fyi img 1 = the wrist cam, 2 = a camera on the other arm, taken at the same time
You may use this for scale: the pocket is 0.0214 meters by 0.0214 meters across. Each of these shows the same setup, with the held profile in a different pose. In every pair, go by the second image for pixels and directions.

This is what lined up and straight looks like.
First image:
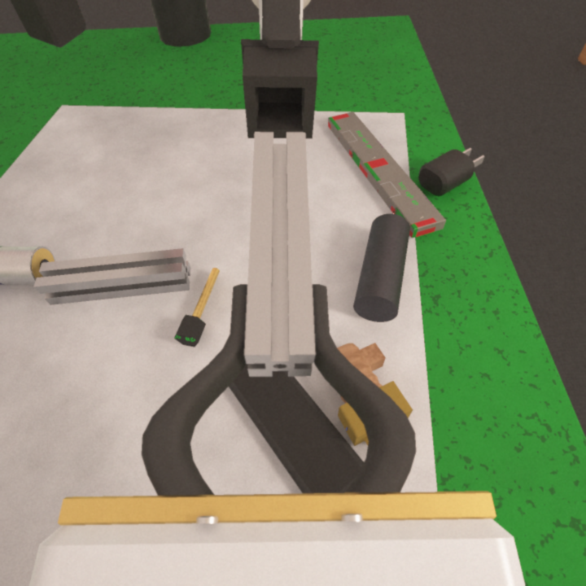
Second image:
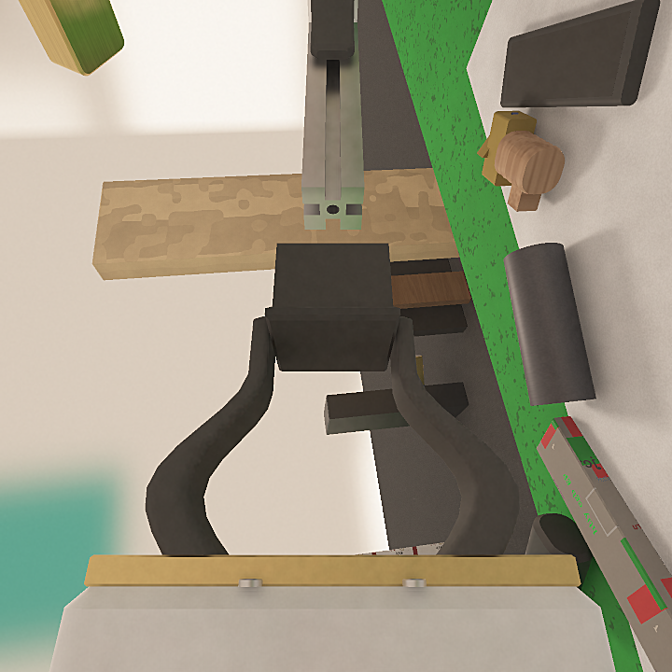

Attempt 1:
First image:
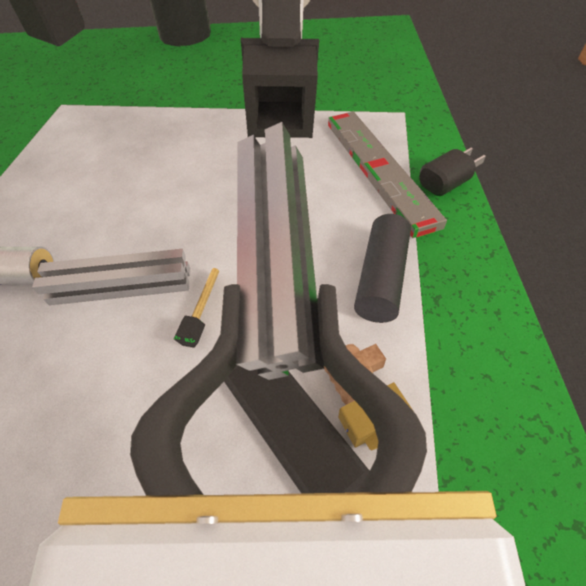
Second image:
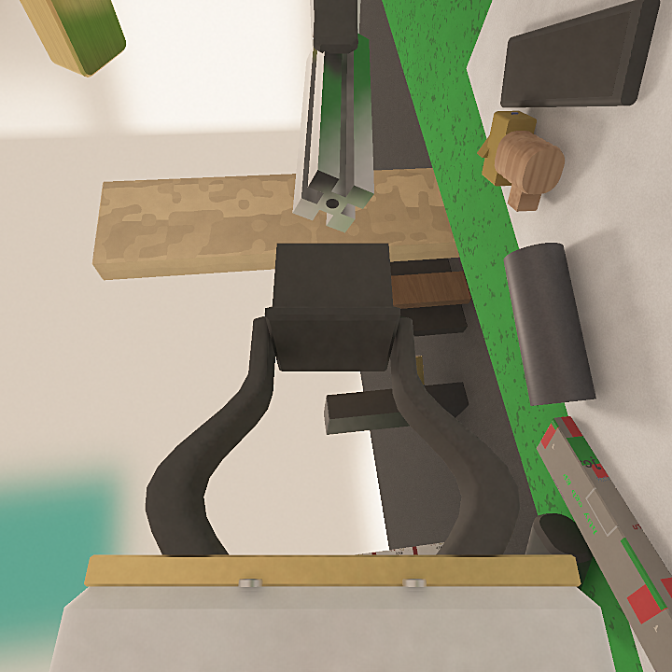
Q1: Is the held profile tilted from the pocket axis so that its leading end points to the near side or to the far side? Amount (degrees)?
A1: Near side, 3°

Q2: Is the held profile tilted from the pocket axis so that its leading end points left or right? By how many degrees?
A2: Left, 1°

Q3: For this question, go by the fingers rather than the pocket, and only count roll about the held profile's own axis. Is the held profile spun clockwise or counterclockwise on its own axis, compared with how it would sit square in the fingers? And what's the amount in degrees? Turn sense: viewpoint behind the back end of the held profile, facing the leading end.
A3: Counterclockwise, 27°

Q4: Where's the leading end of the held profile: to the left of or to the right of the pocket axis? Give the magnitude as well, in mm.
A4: Left, 0.2 mm

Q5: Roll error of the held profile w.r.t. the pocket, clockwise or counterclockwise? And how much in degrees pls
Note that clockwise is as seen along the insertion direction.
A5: Counterclockwise, 27°
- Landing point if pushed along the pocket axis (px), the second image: (332, 268)

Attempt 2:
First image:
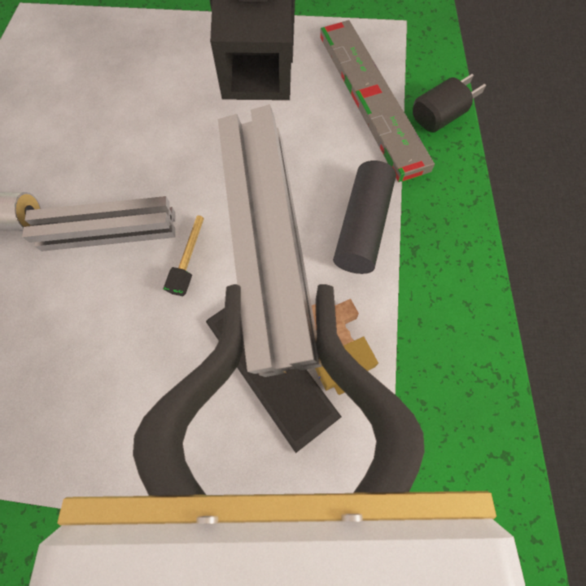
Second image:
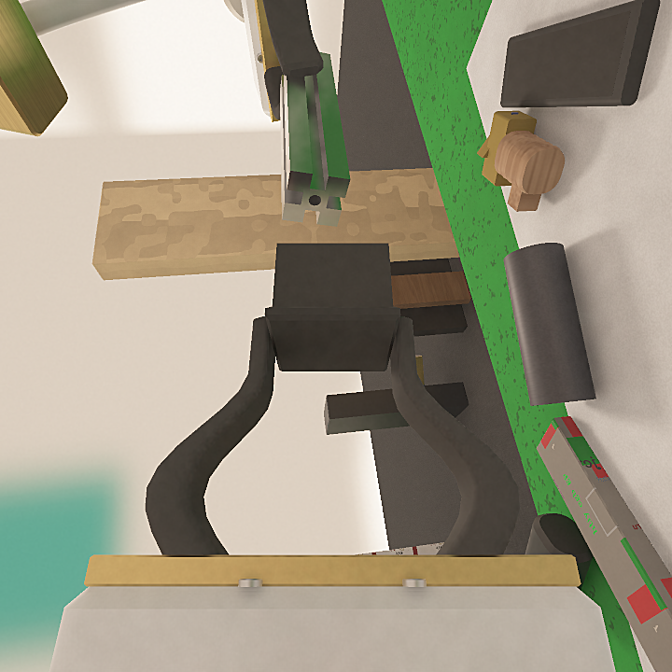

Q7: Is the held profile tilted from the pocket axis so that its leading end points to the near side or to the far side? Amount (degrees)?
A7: Near side, 8°

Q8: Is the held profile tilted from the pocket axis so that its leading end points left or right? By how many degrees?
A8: Right, 4°

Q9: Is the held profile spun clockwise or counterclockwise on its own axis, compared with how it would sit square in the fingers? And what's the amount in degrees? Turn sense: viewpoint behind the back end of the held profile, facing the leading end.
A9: Counterclockwise, 13°

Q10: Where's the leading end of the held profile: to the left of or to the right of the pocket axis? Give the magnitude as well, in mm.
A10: Left, 6.1 mm

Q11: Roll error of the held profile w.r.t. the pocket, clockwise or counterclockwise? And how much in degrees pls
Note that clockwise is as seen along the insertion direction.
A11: Counterclockwise, 13°
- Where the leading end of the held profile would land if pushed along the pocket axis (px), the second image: (313, 276)
